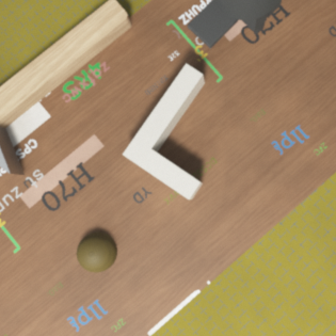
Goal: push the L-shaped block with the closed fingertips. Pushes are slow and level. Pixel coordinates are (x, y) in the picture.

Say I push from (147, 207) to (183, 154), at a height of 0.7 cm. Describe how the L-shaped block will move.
It slides, and turns counterclockwise by about 10° (seen from above).
